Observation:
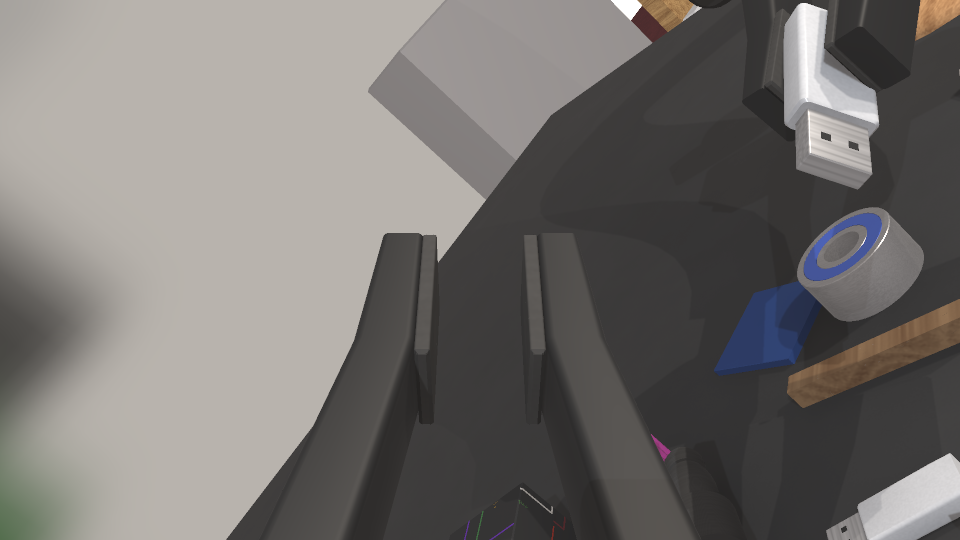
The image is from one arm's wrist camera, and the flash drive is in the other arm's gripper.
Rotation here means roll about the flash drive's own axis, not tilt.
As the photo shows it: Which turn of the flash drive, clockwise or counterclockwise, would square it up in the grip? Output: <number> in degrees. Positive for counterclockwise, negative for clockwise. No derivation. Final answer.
-21
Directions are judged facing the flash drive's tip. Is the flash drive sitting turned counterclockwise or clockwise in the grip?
counterclockwise
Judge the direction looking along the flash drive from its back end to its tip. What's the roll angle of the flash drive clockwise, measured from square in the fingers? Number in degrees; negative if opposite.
21
